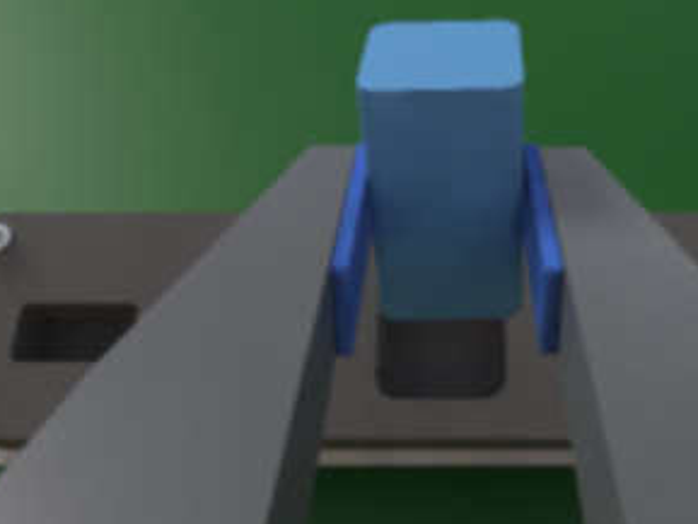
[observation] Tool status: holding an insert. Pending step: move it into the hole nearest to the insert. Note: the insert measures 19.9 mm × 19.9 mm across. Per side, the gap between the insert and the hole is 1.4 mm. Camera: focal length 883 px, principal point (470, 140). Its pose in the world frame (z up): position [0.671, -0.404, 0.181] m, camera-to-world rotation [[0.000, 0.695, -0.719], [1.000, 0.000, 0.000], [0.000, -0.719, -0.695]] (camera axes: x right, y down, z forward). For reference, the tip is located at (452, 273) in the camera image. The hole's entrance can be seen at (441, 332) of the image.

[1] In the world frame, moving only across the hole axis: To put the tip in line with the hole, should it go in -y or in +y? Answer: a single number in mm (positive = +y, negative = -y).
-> -2.5
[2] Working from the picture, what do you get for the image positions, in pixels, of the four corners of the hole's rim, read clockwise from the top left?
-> (379, 269), (505, 269), (507, 399), (373, 399)
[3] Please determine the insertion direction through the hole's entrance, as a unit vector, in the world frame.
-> [-0.36, 0.00, -0.93]
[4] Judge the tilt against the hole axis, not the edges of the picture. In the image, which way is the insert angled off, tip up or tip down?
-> Tip down
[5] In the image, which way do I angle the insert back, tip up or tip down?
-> Tip up
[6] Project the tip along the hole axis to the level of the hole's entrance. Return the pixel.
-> (455, 318)
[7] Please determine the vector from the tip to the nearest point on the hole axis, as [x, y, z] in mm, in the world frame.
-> [2.2, -2.5, -0.8]
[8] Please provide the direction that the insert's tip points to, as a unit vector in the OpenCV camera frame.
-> [0.03, 0.86, 0.51]
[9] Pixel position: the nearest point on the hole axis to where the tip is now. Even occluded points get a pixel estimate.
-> (435, 288)
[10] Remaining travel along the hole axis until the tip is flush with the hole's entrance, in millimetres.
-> Unclear when looking along the axis: about 25 to 42 mm. A look from the side would settle it.
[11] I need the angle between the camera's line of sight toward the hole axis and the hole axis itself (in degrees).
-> 12.8 degrees
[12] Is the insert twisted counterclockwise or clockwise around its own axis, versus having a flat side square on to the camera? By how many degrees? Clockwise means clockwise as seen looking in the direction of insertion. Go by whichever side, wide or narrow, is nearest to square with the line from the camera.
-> Clockwise, 3.3 degrees
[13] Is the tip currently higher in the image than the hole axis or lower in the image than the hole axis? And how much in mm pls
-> Higher, 2.3 mm
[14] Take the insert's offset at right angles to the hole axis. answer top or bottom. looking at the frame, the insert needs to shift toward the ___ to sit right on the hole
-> bottom
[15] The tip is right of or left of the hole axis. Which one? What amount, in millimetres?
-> Right, 2.5 mm
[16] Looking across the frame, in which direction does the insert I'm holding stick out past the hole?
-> To the right.
